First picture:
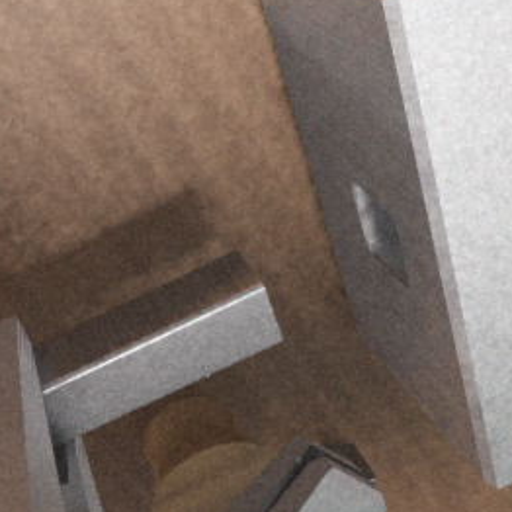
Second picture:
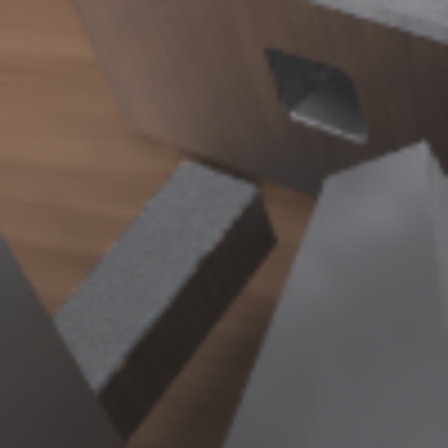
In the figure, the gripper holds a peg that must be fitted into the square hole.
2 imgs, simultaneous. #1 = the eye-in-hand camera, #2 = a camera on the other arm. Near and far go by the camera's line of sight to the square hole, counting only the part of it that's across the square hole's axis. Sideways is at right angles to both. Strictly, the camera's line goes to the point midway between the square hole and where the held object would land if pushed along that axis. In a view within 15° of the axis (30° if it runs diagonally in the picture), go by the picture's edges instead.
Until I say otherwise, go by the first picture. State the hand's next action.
It's lined up and straight, so guide it straight in.
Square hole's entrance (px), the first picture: x=380, y=235
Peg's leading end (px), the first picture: x=259, y=294
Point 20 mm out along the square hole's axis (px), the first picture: x=247, y=298
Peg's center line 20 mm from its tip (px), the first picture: x=129, y=356
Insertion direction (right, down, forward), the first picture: [0.90, -0.43, -0.09]
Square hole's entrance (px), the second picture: x=317, y=95
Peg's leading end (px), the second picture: x=231, y=202
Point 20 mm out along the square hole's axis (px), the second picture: x=222, y=214
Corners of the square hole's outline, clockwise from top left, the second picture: x=264, y=46, x=349, y=74, x=368, y=143, x=287, y=114
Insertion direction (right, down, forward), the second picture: [0.49, -0.70, 0.52]
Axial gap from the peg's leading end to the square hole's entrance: 18.3 mm
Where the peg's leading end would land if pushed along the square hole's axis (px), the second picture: x=317, y=93
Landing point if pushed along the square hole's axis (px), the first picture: x=381, y=237
